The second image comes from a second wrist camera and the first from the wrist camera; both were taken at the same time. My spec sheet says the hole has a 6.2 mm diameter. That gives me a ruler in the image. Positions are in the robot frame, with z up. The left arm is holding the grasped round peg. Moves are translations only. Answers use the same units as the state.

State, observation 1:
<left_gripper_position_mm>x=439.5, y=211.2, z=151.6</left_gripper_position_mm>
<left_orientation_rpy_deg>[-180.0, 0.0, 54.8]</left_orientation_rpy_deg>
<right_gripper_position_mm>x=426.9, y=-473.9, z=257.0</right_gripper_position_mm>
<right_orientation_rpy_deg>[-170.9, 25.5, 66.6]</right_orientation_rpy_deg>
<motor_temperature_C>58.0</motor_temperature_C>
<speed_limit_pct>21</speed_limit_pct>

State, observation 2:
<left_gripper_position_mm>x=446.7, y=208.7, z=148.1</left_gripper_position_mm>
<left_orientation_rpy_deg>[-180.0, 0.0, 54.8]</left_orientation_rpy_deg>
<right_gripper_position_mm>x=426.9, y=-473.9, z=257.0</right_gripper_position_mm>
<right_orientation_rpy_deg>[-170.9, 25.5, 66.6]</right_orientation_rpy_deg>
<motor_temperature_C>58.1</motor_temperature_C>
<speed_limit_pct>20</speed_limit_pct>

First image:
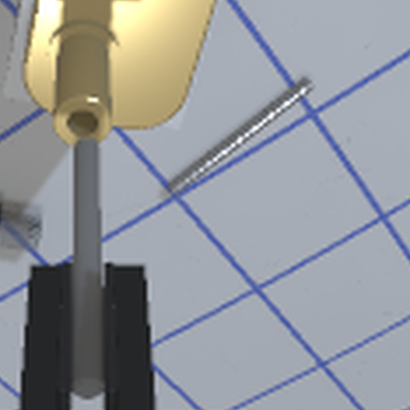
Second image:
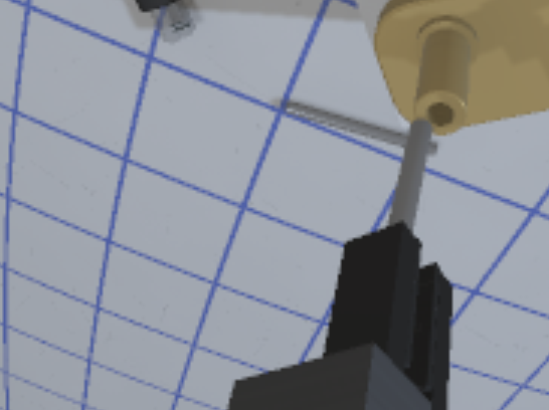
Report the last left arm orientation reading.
[-180.0, 0.0, 54.8]

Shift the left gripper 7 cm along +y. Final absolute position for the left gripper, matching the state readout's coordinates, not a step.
x=446.7, y=278.7, z=148.1

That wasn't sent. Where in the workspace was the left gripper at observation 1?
x=439.5, y=211.2, z=151.6

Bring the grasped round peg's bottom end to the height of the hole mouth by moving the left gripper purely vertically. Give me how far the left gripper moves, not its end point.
x=0.0, y=0.0, z=-0.3
